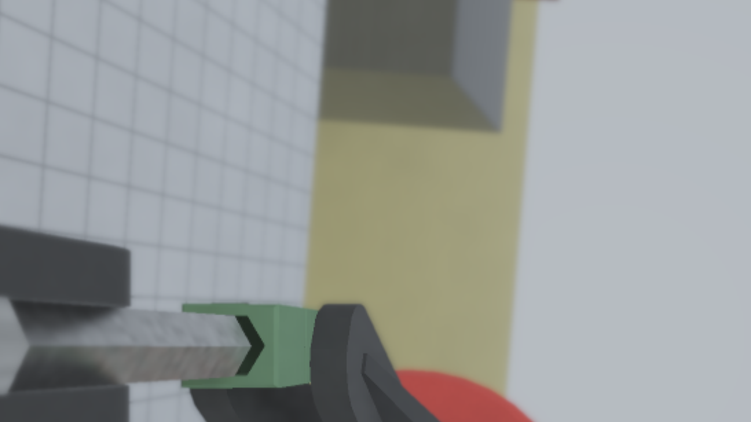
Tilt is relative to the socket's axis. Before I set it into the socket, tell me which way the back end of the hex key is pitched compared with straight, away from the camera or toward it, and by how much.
Away from the camera by 9.0°

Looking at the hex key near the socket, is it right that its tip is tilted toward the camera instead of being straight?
Yes

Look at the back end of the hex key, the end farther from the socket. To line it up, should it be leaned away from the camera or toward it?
Toward it
